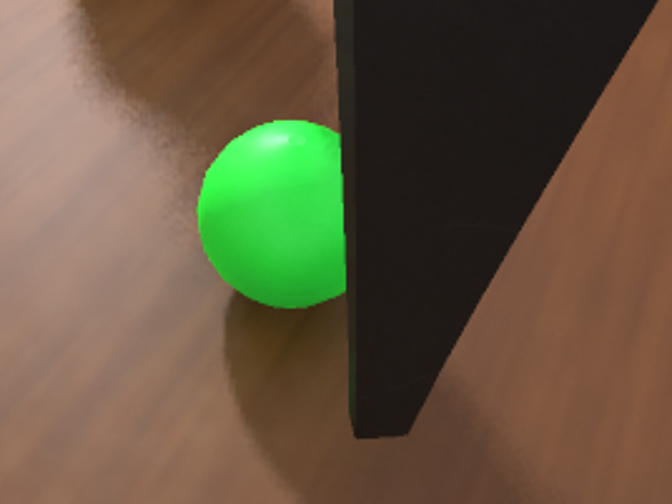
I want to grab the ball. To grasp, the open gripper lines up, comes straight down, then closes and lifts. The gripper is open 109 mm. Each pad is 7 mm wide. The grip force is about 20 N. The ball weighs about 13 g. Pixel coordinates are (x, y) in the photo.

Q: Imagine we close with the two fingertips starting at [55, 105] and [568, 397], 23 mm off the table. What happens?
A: It slips out of the fingers as they lift.
